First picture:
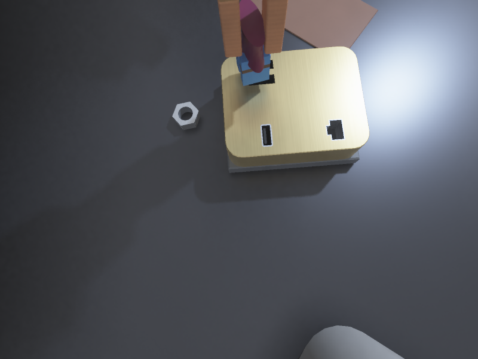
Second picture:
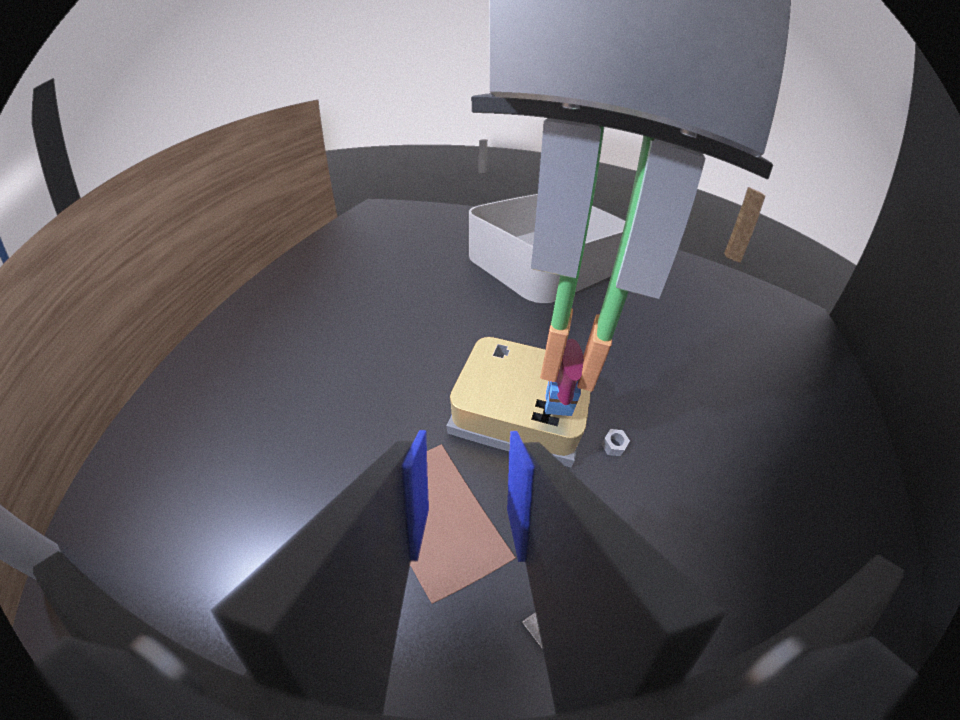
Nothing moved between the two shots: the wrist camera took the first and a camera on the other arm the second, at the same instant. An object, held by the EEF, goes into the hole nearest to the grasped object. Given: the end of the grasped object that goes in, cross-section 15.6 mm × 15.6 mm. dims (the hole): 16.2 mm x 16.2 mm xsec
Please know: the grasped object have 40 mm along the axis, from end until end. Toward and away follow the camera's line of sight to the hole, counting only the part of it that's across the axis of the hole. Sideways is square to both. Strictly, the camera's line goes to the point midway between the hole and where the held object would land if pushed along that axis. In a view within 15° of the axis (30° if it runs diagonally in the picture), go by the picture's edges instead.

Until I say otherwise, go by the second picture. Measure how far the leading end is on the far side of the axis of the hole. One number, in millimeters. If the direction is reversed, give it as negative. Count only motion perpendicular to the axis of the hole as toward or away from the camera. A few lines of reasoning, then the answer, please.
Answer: The second picture: leading end at [558, 404], hole at [547, 412]
The first picture: leading end at [252, 72], hole at [260, 72]
Let g be the gap along the axis, d the offset away from the second picture's camera, and s the offset to the right in the second picture
s ≈ 5.1 mm
In the second picture it looks 6.3 mm out along the axis: 0.6 g + 0.8 d - 0.02 s = 6.3
In the first picture it looks 0.2 mm out along the axis: 0.52 g - 0.85 d - 0.07 s = 0.2
Solving: g = 6.4 mm, d = 3.2 mm
So: 3.2
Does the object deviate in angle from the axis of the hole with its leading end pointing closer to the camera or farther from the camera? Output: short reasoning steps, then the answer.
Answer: If it were straight, the object would be seen about 39° from end-on
It's seen about 37° from end-on
Its rear end leans 39 - 37 = 2° closer to the camera, so its leading end points farther from the camera
So: Farther
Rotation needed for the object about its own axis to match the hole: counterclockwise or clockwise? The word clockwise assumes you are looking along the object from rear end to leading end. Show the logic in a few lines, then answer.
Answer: Across its leading end, its midline runs from [546, 403] to [570, 405]
Matched to the hole, that would run from [546, 401] to [570, 407]
So it's rolled about 11° counterclockwise
So: Clockwise
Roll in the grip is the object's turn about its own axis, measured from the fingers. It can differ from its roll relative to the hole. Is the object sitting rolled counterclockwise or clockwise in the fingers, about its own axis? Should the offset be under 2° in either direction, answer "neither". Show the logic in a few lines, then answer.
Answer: Across its leading end, its midline runs from [546, 403] to [570, 405]
Square in the fingers, that would run from [546, 401] to [570, 407]
So it's rolled about 11° counterclockwise
So: Counterclockwise
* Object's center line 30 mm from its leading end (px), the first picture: [251, 36]
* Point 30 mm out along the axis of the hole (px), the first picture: [262, 40]
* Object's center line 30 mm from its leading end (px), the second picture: [569, 371]
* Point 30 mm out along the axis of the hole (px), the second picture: [556, 379]
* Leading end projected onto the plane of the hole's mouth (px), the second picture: [556, 410]
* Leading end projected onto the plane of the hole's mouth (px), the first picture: [252, 77]
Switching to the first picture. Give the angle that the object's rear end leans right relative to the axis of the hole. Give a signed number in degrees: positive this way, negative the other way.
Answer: -1
